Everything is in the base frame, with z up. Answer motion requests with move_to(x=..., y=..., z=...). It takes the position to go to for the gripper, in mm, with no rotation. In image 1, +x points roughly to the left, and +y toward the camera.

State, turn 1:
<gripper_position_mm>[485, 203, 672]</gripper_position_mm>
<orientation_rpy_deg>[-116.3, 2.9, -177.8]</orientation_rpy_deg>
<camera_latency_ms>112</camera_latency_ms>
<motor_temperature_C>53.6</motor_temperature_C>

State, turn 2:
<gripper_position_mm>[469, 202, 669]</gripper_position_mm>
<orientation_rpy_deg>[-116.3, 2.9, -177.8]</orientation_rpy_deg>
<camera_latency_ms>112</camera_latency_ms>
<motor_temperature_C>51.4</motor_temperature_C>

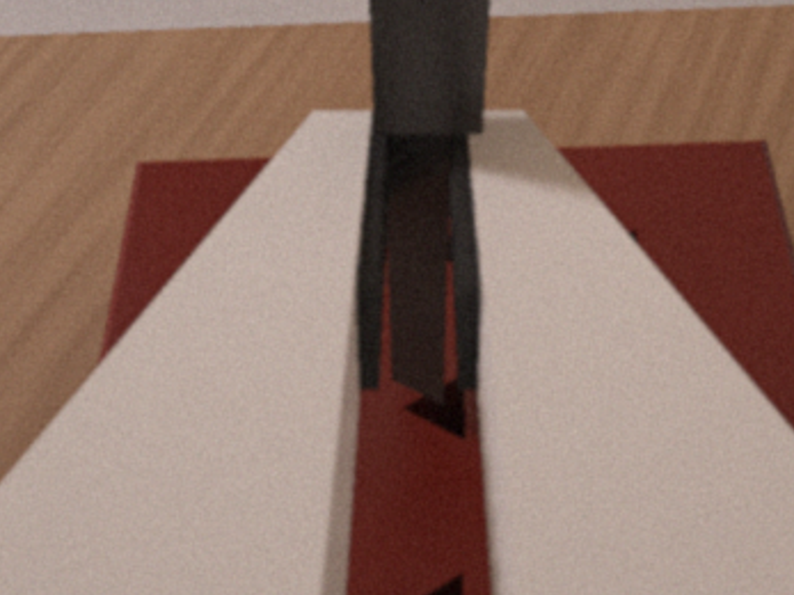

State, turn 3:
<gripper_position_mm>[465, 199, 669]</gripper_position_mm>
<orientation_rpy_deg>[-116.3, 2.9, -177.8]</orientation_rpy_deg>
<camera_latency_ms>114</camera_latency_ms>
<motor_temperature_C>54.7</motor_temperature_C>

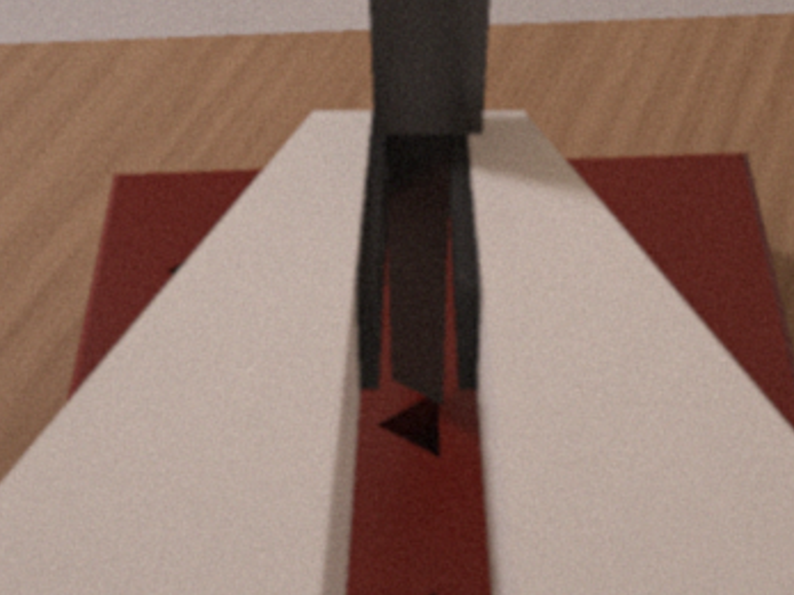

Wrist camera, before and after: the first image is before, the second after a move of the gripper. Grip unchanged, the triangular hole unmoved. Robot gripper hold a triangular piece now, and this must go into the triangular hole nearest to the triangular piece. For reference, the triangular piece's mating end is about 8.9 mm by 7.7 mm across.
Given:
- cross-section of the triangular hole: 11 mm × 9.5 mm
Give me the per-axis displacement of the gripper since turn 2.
[-4, -3, 0]
